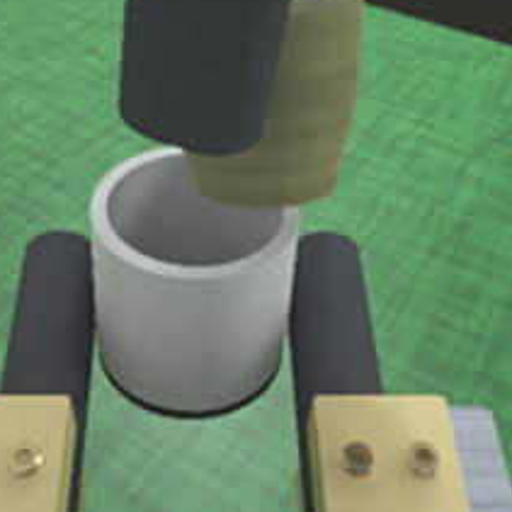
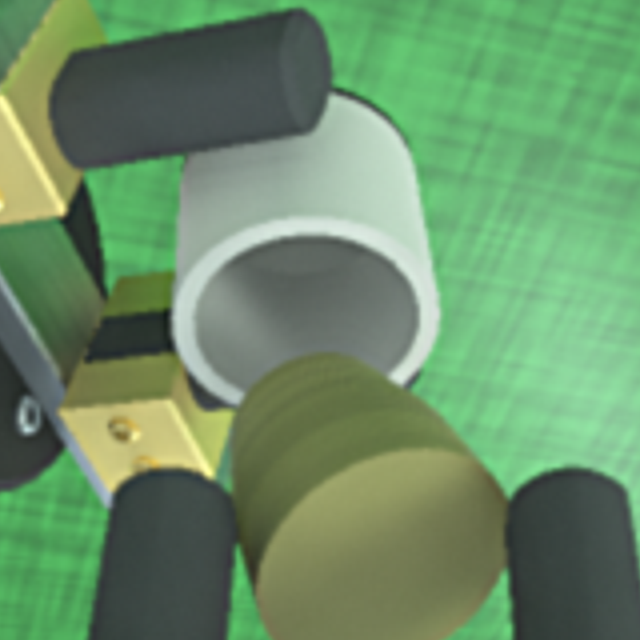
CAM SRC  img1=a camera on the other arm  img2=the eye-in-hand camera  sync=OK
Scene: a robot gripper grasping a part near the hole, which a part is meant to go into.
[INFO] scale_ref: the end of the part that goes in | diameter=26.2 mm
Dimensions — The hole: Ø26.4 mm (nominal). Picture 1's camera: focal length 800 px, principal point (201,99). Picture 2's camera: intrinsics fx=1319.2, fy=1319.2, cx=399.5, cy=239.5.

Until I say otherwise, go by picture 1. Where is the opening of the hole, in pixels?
(195,204)
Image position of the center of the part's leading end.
(265,183)
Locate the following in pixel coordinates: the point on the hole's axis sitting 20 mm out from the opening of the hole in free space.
(199,88)
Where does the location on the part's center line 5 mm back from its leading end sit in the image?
(263,149)
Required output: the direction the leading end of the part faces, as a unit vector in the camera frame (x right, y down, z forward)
[0.06, 0.97, 0.23]
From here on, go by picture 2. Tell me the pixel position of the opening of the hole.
(307,323)
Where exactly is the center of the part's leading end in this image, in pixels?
(311,425)
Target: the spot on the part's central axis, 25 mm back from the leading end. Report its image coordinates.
(387,560)
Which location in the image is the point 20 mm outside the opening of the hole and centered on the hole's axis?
(315,450)
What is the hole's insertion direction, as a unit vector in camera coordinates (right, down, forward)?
[-0.10, -0.61, 0.79]
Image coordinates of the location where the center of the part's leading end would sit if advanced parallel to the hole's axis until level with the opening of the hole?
(309,387)
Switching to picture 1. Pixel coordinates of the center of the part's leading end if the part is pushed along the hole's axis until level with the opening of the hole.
(261,219)
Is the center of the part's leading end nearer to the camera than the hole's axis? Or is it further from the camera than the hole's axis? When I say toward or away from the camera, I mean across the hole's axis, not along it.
nearer
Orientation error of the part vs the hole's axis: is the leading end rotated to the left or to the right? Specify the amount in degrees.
right, 6°
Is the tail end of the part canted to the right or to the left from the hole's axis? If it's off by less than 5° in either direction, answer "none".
left
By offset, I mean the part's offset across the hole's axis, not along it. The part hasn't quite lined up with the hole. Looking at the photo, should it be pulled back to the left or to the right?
It should be pulled back to the left.
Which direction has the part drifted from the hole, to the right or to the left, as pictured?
It has drifted to the right.
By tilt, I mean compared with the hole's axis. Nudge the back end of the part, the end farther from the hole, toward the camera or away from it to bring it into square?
Toward the camera
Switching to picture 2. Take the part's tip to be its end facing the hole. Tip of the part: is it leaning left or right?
Left.
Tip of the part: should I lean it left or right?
Right.
